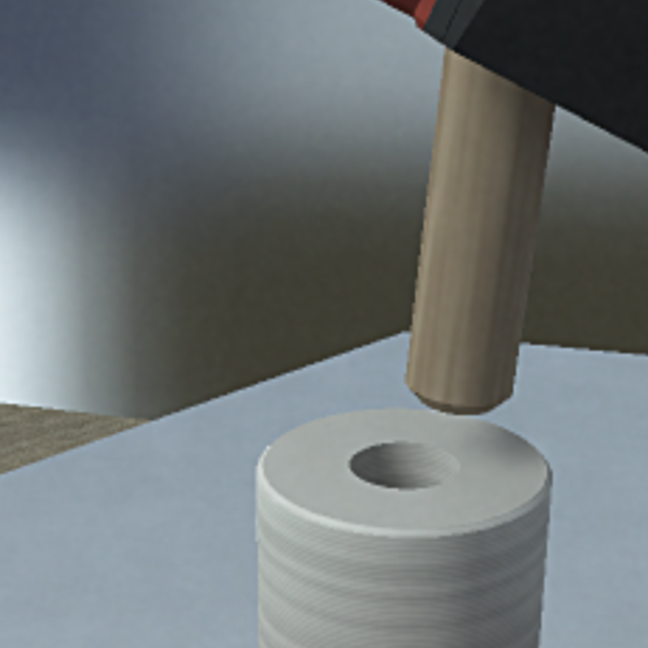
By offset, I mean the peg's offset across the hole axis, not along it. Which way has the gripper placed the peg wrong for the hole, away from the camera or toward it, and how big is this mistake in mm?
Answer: Away from the camera, 1.4 mm.

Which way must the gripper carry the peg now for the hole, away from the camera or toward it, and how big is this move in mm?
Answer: Toward the camera, 1.4 mm.

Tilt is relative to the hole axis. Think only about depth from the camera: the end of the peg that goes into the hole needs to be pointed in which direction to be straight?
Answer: Away from the camera

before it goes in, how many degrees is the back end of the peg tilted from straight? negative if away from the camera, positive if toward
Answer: -2°

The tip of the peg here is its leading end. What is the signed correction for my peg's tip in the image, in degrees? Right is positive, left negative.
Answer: 5°

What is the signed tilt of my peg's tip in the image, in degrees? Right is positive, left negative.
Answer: -5°

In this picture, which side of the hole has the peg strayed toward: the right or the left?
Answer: It has strayed toward the right.
